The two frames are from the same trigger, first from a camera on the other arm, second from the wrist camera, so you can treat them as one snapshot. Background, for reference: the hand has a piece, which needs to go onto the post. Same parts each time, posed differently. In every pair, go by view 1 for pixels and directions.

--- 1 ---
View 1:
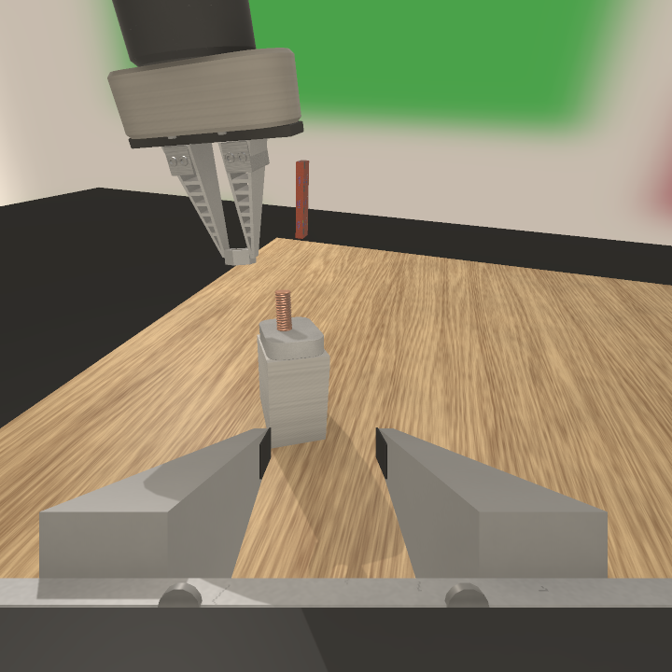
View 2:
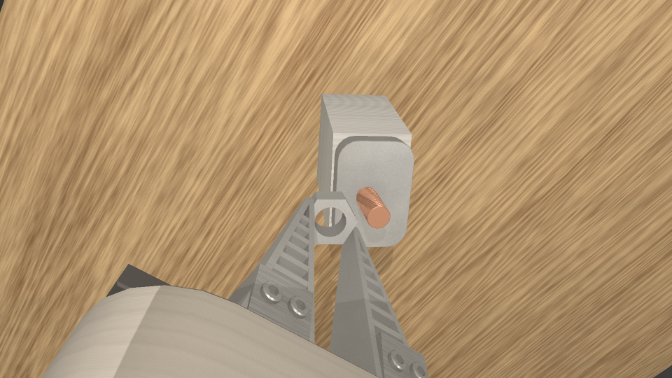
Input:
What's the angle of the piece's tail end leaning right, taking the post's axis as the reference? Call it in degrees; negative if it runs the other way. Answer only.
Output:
-1

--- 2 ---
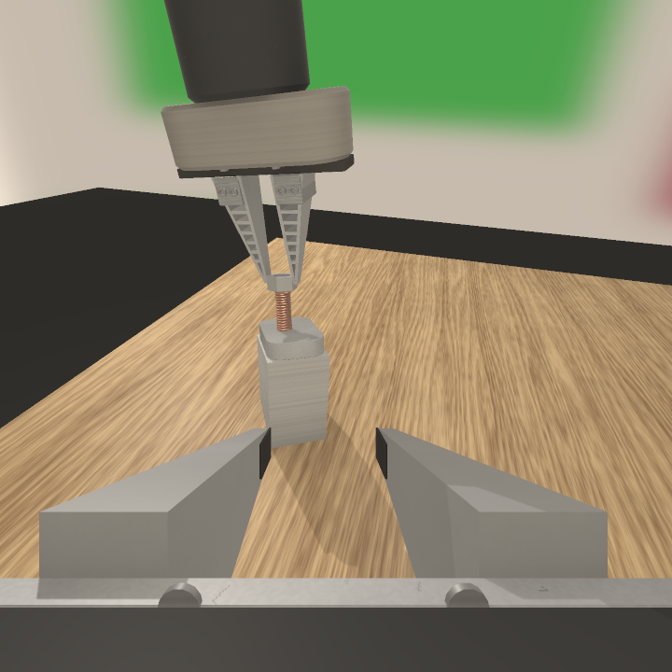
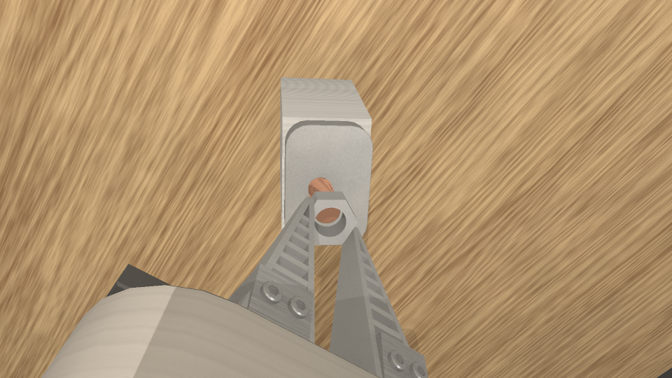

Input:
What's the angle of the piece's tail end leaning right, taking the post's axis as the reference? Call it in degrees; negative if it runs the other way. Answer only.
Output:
0

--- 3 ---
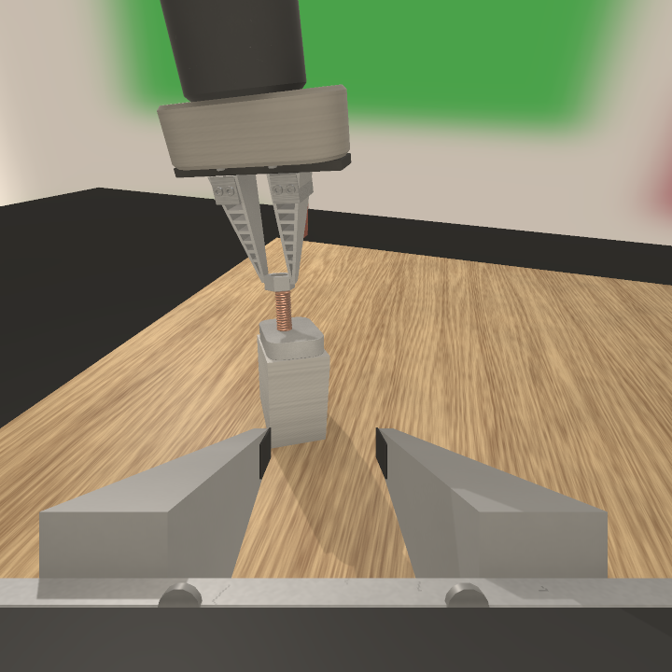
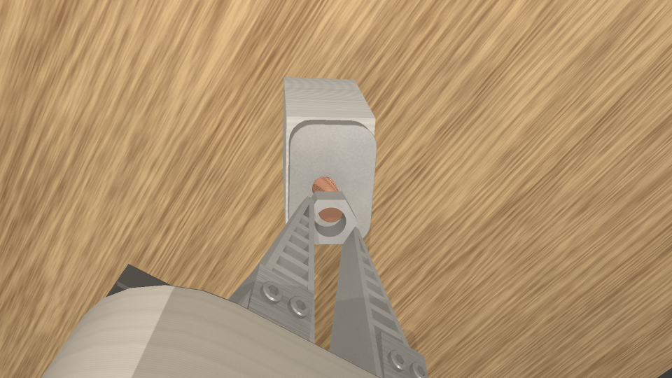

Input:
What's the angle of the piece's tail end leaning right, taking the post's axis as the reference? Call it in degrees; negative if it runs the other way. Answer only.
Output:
-1

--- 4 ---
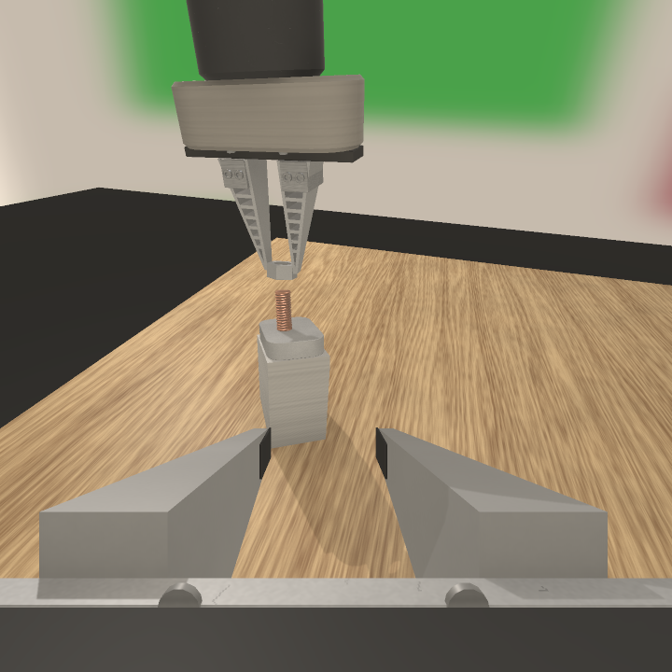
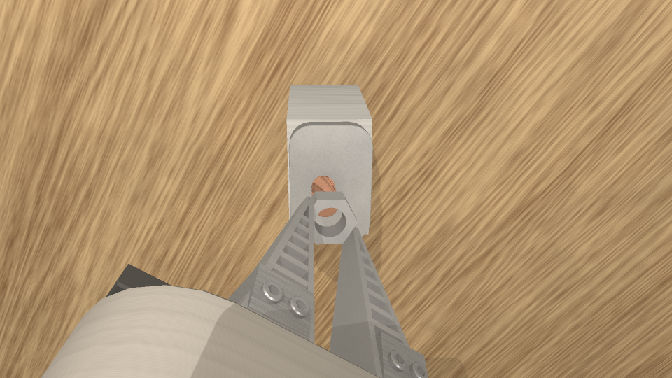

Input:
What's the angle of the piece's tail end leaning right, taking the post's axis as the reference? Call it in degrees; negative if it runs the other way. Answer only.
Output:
4

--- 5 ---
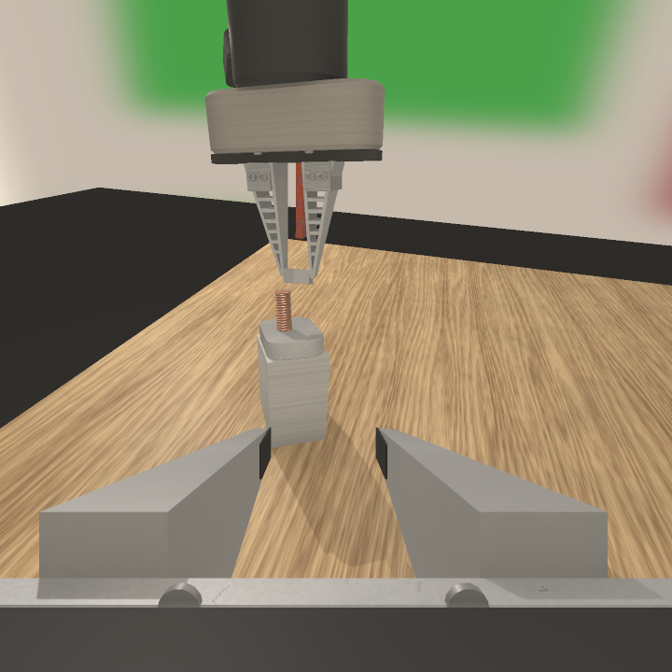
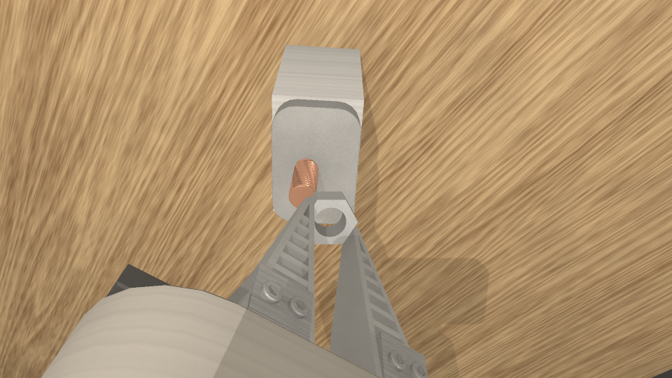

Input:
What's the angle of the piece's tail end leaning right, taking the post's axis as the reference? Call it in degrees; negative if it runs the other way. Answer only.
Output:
6

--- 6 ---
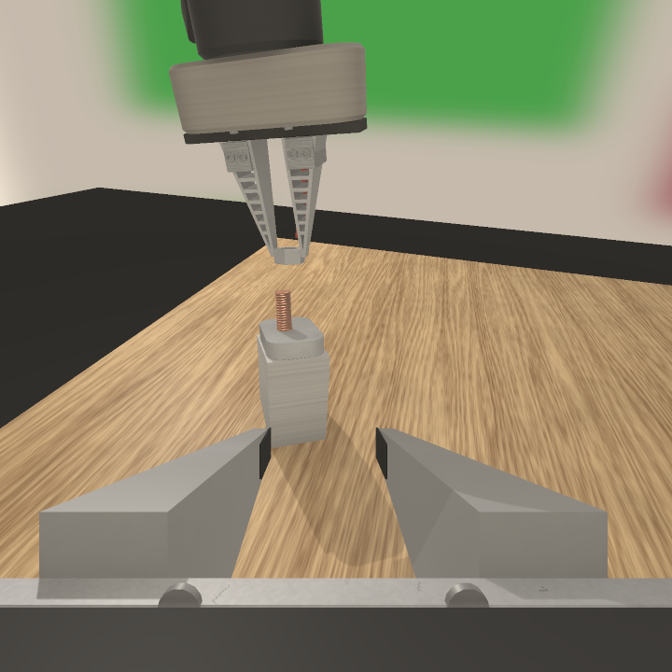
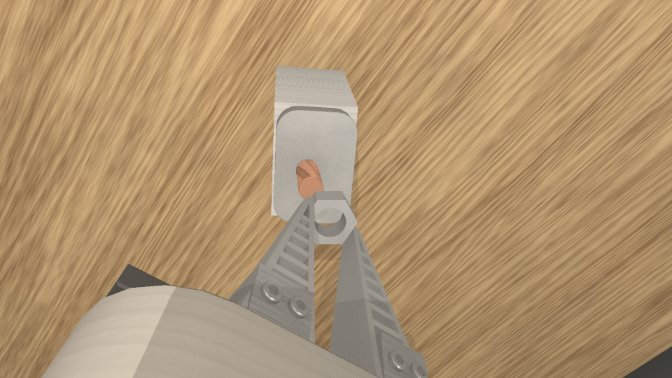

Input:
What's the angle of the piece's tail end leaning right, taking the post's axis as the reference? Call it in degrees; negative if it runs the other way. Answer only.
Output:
1
